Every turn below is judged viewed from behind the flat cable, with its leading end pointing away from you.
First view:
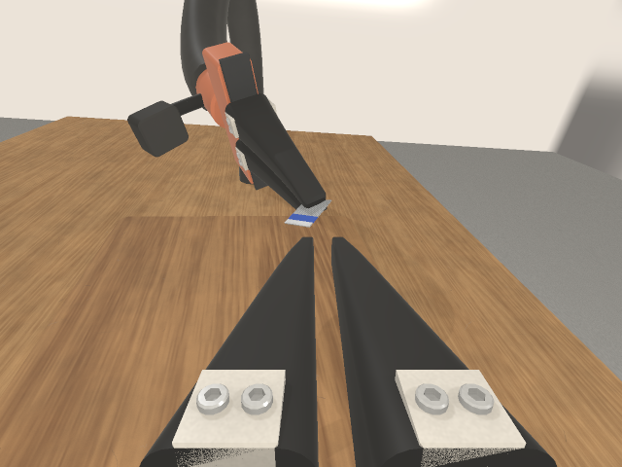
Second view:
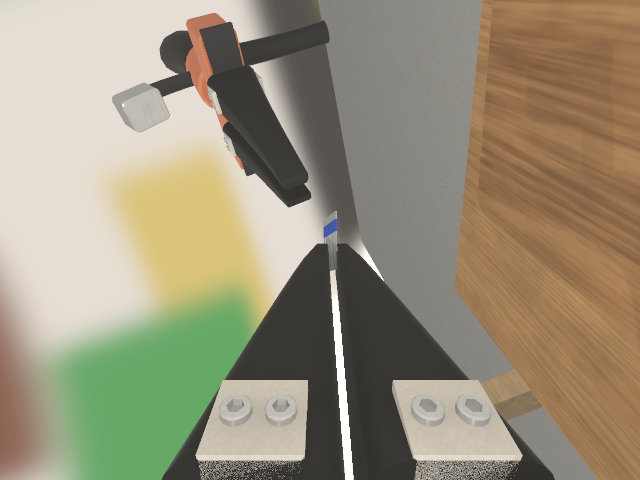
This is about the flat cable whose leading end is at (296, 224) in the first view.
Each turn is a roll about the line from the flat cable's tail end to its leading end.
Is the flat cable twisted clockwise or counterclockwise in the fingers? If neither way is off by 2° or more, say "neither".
Clockwise

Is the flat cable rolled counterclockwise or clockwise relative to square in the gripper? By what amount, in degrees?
Clockwise, 15.4°
